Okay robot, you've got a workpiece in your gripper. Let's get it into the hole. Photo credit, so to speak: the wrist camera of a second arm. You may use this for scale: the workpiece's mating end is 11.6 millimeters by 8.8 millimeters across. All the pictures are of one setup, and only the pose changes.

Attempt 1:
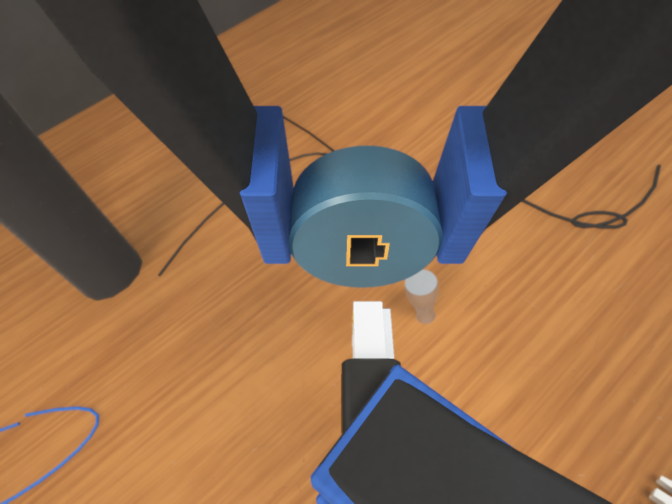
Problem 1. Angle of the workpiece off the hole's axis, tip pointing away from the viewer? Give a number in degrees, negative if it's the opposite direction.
0.0

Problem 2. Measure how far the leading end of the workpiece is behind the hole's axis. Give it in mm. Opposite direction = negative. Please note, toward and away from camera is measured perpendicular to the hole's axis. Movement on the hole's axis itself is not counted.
0.0

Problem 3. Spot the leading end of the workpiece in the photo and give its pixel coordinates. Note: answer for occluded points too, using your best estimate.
[366, 313]

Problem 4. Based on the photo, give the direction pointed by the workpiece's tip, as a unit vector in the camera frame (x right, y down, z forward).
[0.00, -0.81, 0.59]

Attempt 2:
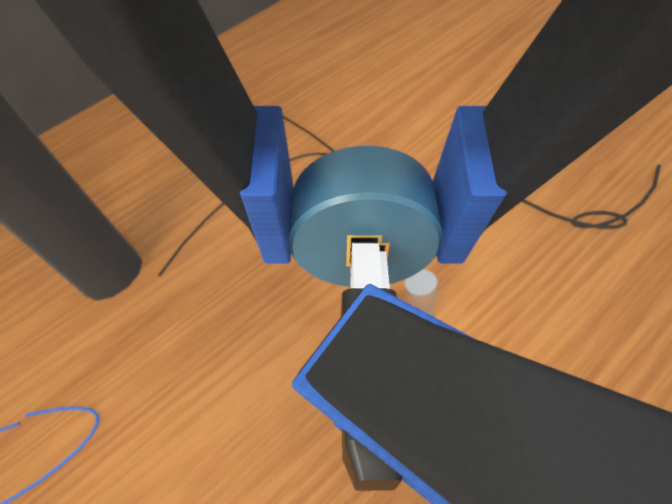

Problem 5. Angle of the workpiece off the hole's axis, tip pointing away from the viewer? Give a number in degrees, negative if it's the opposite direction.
0.8

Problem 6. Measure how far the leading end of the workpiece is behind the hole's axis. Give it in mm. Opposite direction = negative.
-1.7

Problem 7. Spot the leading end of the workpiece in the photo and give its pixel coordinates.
[363, 256]

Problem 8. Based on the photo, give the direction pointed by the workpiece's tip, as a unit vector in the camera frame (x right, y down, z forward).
[-0.01, -0.80, 0.60]

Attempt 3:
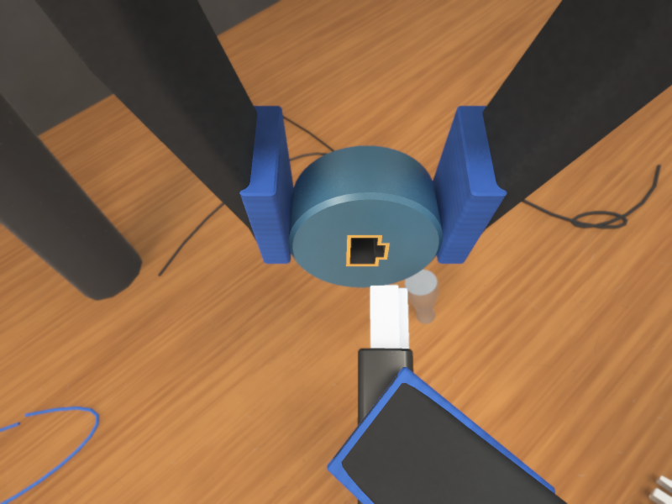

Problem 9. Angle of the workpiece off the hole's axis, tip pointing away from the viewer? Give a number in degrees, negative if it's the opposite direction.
-19.2

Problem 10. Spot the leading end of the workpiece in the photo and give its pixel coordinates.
[384, 290]

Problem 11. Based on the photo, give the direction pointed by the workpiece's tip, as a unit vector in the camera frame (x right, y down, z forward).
[0.02, -0.96, 0.29]

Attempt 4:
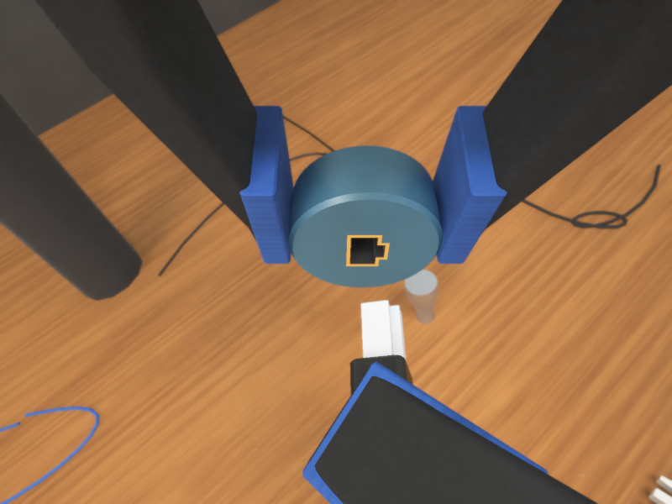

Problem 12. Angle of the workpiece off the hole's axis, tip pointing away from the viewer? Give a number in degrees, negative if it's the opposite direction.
-2.0

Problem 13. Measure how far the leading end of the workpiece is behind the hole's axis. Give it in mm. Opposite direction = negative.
4.8

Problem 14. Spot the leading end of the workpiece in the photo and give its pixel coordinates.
[378, 311]

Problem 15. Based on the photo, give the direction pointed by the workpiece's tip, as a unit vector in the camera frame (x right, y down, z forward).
[0.00, -0.83, 0.56]

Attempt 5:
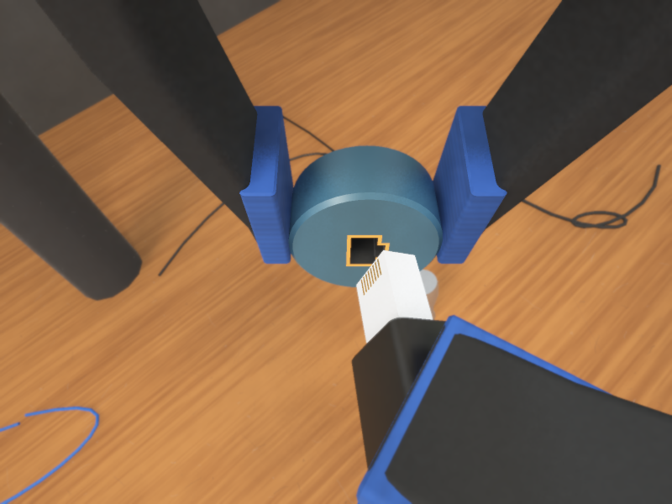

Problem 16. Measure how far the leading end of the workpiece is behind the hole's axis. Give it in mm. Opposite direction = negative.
-24.8

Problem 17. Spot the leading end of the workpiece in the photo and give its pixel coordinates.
[384, 269]

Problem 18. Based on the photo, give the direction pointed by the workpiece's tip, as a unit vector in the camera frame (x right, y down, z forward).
[-0.12, -0.80, 0.59]

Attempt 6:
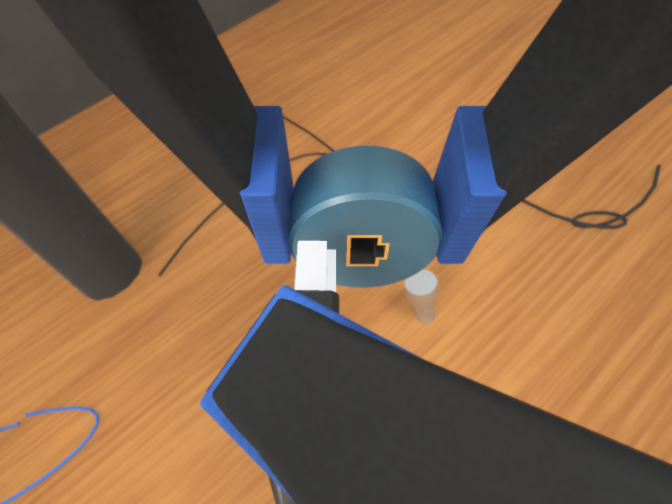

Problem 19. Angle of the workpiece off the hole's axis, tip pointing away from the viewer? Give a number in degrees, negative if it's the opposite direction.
0.4

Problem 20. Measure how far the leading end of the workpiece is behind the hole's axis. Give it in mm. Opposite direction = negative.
-8.8

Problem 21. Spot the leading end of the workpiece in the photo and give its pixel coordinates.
[313, 255]

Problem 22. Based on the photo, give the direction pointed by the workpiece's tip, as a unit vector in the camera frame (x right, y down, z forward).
[0.00, -0.80, 0.60]

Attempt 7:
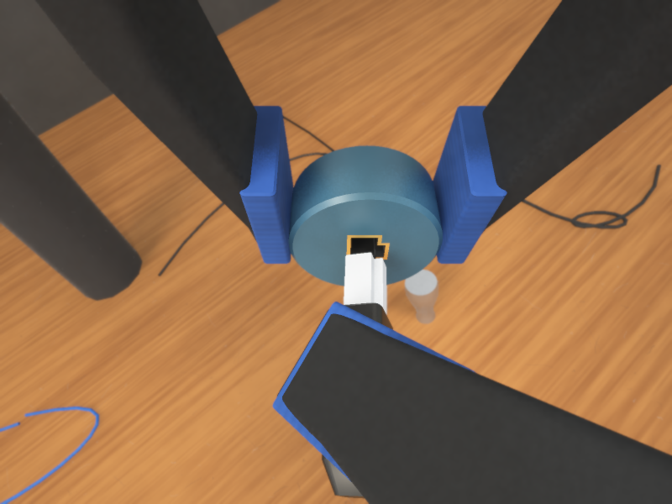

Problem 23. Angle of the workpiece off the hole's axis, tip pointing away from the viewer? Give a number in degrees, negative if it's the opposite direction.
-5.2

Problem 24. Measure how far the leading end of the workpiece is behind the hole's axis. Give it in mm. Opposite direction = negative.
0.0

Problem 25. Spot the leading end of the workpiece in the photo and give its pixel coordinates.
[363, 264]

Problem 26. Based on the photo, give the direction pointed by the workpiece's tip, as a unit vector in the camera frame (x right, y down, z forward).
[0.05, -0.86, 0.51]
